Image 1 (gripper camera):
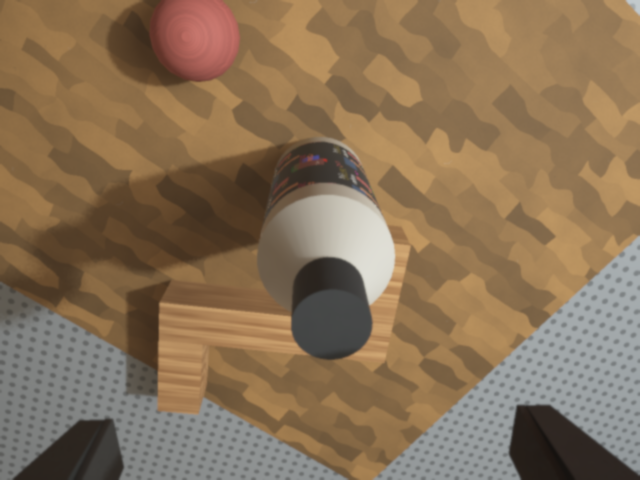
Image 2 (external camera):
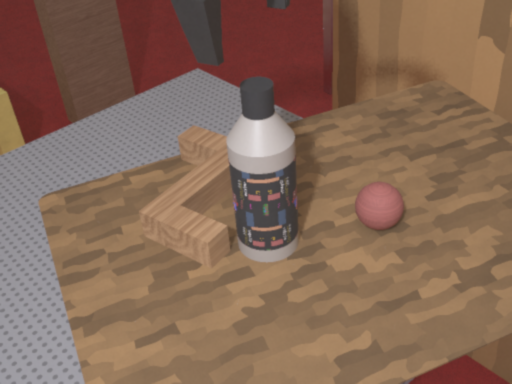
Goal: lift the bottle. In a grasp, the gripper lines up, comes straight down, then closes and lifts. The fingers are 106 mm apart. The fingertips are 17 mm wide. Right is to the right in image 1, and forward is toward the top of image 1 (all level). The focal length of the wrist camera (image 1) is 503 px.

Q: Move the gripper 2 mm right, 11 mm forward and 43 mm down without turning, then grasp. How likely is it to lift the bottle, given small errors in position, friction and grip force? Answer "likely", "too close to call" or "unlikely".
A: too close to call
